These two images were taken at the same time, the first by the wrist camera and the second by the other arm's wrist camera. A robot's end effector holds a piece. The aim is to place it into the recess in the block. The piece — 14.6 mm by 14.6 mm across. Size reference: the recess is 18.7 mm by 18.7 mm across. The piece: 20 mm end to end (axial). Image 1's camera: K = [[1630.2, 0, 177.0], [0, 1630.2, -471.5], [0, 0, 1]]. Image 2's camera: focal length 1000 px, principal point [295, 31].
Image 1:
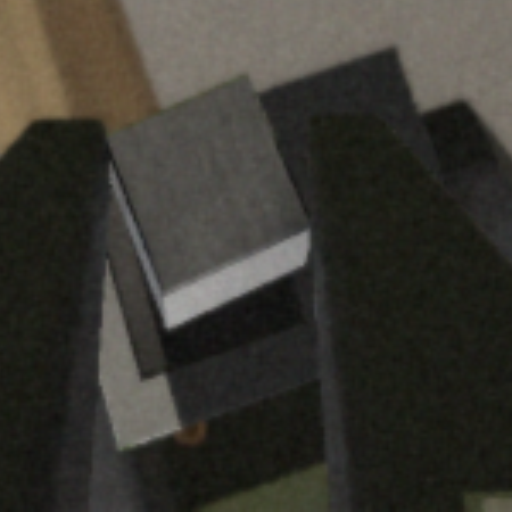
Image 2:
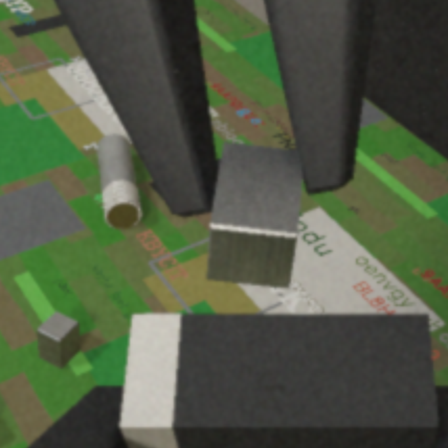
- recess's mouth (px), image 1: [197, 261]
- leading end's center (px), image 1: [206, 224]
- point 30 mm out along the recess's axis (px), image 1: [198, 281]
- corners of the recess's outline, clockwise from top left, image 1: [90, 201], [251, 145], [307, 322], [141, 382]
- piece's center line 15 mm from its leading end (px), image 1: [206, 192]
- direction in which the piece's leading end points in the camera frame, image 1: [0.01, 0.55, 0.83]
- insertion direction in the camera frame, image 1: [0.01, 0.36, 0.93]
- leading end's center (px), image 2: [250, 259]
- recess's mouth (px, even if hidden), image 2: [232, 353]
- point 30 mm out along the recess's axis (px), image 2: [239, 186]
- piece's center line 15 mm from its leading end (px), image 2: [258, 193]
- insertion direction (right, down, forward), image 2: [0.00, 0.77, -0.64]
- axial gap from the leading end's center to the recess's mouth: 18 mm
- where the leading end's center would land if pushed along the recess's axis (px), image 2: [247, 363]
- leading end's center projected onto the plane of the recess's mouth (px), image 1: [204, 217]

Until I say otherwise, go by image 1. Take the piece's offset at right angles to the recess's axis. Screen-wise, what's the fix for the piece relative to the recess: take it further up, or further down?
Take it further down on the screen.

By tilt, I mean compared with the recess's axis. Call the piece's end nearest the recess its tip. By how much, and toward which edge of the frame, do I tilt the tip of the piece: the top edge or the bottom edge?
12.5° toward the top edge

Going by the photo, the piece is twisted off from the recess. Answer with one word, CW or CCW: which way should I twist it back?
CW

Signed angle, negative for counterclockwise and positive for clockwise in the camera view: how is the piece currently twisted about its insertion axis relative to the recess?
-5.4°

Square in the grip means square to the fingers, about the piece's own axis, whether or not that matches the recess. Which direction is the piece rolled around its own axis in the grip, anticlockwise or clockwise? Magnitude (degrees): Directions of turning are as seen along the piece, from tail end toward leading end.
anticlockwise, 22.8°

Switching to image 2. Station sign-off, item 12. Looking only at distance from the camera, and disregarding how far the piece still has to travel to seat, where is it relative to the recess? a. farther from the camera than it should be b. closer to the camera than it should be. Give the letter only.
a

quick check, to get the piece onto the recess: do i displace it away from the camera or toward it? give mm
toward the camera, 4 mm

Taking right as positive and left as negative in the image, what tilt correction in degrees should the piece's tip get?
4.1°

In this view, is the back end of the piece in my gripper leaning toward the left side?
No
